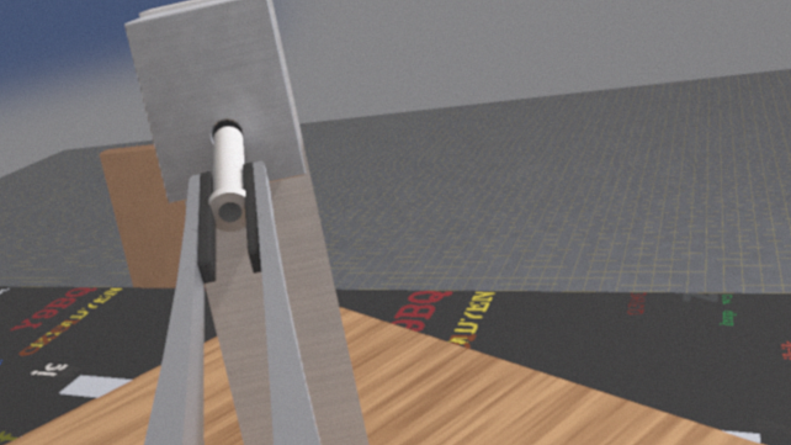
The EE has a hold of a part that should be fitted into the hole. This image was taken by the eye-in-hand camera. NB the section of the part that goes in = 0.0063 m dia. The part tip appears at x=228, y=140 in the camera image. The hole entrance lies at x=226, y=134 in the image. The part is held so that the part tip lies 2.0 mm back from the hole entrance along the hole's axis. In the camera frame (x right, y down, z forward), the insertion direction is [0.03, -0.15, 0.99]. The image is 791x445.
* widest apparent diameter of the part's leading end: 29 px
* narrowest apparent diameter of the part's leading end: 26 px
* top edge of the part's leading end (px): x=228, y=127
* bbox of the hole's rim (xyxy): [211, 120, 241, 149]
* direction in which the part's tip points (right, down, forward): [-0.02, -0.40, 0.92]
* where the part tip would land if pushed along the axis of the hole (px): x=228, y=138

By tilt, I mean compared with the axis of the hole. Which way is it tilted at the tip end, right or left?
left

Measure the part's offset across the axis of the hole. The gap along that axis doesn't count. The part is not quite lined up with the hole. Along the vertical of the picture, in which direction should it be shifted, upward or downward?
Upward

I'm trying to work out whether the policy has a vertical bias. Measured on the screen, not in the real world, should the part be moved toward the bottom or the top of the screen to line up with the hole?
Top

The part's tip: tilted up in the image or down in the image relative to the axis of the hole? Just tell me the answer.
up

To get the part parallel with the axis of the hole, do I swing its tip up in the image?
no
